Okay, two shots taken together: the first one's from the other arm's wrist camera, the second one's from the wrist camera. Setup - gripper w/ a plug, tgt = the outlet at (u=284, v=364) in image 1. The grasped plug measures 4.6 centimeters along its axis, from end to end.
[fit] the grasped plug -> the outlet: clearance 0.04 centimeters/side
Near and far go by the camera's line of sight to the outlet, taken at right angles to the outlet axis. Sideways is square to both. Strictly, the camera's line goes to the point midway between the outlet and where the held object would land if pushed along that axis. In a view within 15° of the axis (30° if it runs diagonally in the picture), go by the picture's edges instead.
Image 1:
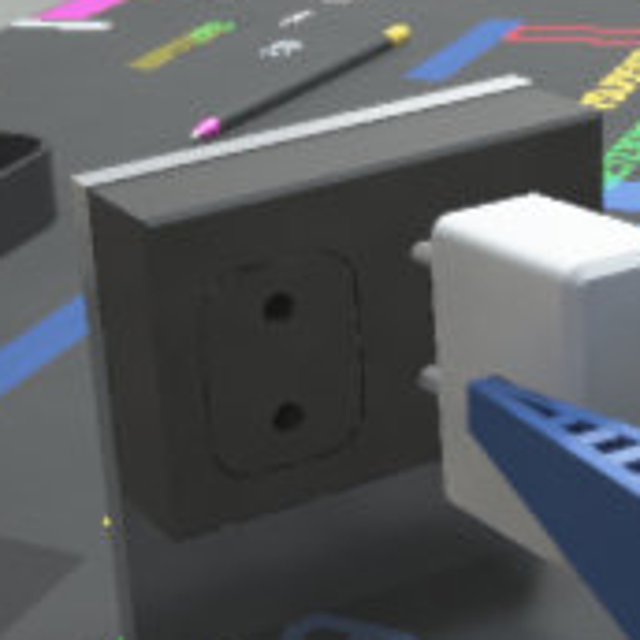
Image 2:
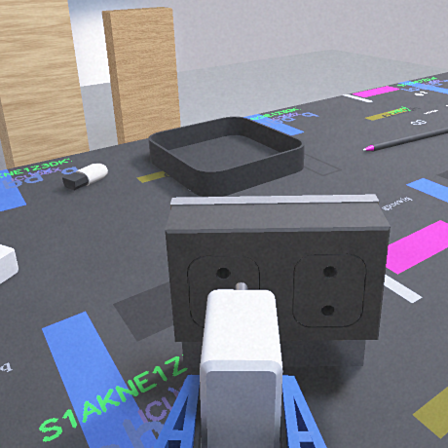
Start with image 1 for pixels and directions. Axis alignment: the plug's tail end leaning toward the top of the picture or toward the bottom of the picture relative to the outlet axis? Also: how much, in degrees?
up, 2 deg

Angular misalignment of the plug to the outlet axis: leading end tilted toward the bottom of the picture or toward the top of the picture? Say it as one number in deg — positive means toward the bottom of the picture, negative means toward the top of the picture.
2

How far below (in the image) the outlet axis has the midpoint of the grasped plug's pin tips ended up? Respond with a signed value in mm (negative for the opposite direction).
-17.1

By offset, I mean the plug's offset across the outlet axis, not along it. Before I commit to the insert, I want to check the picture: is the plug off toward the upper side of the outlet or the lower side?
It's off toward the upper side in the picture.

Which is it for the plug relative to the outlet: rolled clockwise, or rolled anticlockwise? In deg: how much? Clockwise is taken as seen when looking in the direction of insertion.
clockwise, 2 deg

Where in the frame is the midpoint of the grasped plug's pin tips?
(424, 318)

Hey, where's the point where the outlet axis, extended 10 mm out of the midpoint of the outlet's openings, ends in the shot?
(316, 385)

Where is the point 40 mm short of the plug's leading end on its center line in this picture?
(609, 402)

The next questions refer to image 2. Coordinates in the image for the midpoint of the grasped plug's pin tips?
(240, 311)

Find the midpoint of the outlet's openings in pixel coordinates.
(224, 293)

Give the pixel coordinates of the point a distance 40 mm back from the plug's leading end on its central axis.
(240, 413)

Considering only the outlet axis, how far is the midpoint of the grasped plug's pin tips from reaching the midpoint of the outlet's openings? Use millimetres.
30.3 mm

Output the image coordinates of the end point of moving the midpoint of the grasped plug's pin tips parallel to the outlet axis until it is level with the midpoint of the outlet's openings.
(241, 259)

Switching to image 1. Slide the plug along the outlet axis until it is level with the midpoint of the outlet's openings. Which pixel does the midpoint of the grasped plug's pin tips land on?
(316, 260)

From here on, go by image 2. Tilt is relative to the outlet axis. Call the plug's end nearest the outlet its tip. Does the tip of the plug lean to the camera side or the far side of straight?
It leans to the far side, by 3°.

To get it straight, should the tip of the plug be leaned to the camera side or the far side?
Lean it 3° to the camera side.

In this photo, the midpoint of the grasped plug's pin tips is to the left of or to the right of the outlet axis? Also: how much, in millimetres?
right, 6.3 mm

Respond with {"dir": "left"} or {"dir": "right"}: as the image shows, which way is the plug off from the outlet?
{"dir": "right"}
